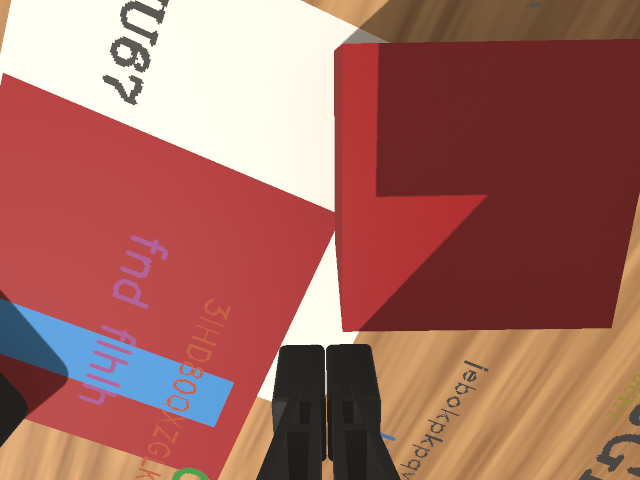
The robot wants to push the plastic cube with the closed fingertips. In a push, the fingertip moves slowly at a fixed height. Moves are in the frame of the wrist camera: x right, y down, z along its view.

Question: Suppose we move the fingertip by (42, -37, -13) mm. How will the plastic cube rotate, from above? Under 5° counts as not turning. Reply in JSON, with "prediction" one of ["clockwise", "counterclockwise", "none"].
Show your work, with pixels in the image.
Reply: The push goes from (325, 372) to (573, 176).
In the image, it goes mostly right.
The center of mass is at (453, 169).
The push's line passes below the center of mass.
Pushing right, below the center of mass, turns it counterclockwise.
Answer: {"prediction": "counterclockwise"}

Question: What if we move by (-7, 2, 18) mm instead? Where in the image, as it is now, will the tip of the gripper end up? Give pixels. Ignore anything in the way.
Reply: (293, 361)
